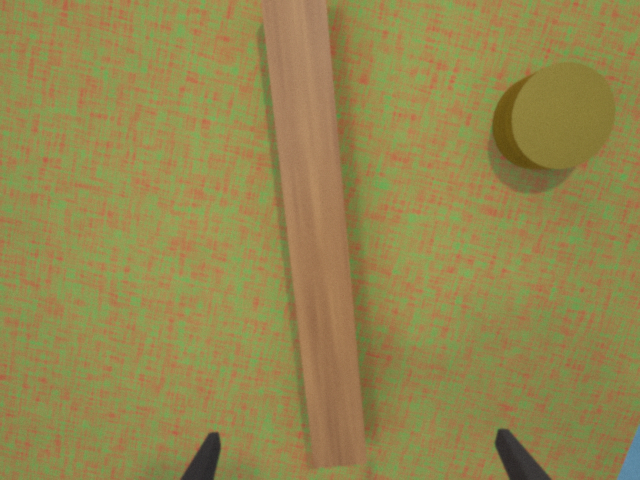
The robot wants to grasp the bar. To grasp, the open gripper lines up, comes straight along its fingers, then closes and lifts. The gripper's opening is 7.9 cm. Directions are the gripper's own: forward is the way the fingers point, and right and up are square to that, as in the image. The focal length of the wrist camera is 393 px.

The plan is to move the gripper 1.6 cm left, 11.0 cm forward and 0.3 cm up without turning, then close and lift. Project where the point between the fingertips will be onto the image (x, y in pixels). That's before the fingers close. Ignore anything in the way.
(310, 256)

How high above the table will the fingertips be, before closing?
1.1 cm

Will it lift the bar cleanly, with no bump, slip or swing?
Yes.

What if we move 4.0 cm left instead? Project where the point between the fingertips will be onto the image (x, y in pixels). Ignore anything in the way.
(218, 439)

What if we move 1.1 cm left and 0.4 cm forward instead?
(319, 426)
